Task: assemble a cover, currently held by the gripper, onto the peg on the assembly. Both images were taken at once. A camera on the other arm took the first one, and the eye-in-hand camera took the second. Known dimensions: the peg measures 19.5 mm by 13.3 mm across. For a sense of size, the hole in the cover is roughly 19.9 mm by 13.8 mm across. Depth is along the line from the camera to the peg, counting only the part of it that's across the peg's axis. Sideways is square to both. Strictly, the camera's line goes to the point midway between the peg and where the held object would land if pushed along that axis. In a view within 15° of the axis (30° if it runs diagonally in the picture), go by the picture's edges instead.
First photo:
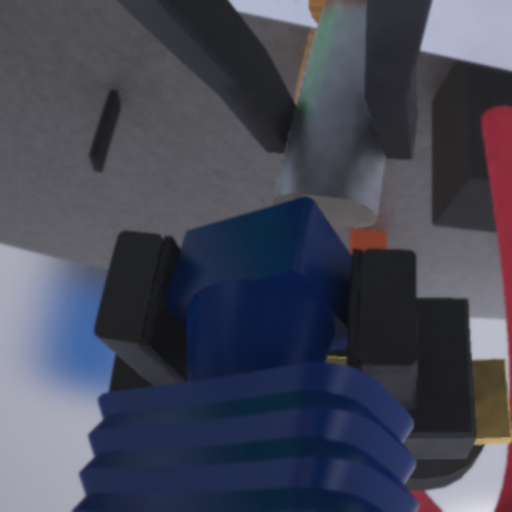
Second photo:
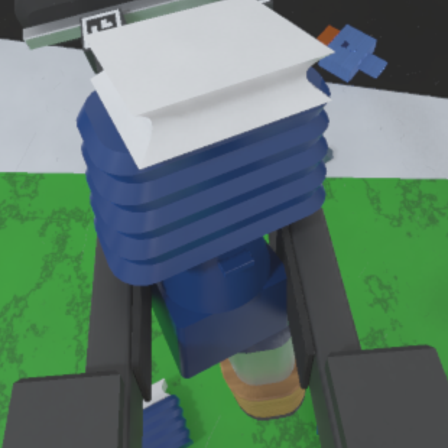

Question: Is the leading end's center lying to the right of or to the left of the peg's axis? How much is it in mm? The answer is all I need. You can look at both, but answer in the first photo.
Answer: left, 7.9 mm

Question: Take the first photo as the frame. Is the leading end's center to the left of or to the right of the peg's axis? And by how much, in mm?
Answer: left, 7.9 mm

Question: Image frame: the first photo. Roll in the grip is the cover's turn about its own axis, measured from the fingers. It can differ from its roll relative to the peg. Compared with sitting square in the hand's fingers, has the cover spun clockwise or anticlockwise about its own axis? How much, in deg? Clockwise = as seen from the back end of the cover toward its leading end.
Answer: anticlockwise, 23°

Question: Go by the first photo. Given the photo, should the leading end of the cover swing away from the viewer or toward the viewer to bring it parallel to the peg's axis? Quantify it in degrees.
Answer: toward, 23°

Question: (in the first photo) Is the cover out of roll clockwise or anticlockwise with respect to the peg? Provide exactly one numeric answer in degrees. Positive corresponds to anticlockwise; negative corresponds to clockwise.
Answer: 21

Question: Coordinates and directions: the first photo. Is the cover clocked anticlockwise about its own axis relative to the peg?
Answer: yes
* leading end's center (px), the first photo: [272, 252]
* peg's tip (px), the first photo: [324, 211]
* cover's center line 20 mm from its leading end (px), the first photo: [256, 345]
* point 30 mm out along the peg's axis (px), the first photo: [300, 374]
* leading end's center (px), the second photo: [217, 312]
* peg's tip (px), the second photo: [254, 319]
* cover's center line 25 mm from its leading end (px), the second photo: [212, 233]
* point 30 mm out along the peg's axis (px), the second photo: [246, 283]
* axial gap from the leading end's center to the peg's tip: 9.1 mm
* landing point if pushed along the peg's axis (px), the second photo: [221, 322]
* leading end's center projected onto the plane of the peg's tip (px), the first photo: [281, 206]
